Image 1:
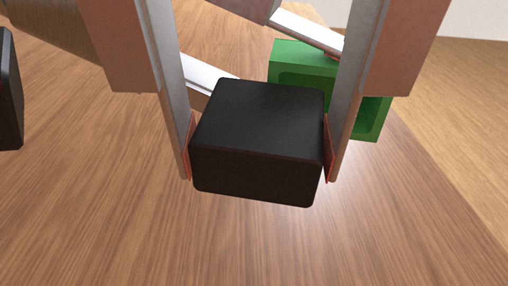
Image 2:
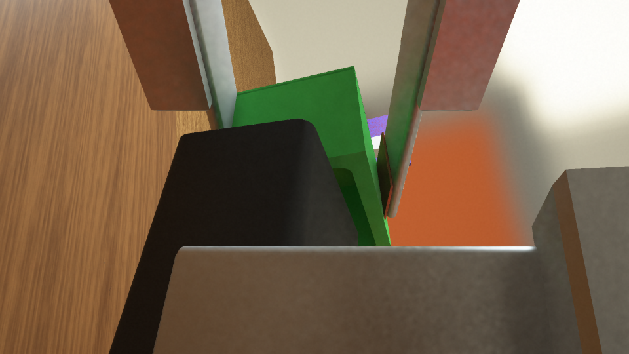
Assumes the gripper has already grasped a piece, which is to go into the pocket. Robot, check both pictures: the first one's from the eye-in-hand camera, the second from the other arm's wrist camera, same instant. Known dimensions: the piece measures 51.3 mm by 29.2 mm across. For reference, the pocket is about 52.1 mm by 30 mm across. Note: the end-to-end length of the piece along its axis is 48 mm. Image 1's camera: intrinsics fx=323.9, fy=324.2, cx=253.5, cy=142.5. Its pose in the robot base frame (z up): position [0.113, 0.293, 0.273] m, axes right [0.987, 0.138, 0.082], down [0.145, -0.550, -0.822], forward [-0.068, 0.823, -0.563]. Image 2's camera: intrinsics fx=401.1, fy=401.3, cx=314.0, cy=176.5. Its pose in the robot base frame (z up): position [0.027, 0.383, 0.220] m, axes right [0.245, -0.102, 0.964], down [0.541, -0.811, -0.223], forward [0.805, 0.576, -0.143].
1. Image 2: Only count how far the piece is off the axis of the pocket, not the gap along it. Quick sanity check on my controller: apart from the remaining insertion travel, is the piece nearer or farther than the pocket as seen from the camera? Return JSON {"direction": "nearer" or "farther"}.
{"direction": "nearer"}
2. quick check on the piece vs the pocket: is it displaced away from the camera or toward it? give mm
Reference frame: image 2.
toward the camera, 26.8 mm
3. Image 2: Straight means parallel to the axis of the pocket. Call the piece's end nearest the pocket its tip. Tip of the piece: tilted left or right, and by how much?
Right by 6°
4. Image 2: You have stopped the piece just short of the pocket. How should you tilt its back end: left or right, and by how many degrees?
Right, 6°
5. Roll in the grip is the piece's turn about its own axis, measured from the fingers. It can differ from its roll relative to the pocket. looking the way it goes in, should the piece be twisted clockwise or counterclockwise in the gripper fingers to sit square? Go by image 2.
counterclockwise
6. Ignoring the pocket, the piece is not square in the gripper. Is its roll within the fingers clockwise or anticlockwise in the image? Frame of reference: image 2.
Clockwise
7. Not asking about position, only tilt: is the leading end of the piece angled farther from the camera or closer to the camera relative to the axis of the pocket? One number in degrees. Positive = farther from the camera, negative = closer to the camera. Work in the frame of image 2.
-1
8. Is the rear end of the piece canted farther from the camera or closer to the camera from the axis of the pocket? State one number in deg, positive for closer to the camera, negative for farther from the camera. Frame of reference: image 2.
-1
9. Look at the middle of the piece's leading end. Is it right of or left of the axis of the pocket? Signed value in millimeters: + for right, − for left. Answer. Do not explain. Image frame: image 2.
-9.5
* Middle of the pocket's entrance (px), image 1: [325, 104]
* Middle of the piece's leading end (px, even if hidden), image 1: [268, 106]
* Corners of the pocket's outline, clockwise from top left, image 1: [277, 70], [387, 83], [370, 134], [271, 122]
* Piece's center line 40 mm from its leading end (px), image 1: [255, 164]
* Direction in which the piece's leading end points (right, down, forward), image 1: [0.17, -0.68, 0.71]
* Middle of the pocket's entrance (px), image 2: [317, 221]
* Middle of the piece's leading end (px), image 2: [282, 192]
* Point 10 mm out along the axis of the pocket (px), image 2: [319, 251]
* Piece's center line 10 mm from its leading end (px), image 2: [277, 228]
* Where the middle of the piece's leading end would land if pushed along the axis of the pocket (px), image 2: [282, 172]
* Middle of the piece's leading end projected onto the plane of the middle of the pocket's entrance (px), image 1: [269, 100]
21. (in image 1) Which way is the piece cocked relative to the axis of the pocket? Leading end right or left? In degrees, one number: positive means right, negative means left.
2
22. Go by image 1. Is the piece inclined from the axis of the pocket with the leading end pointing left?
No
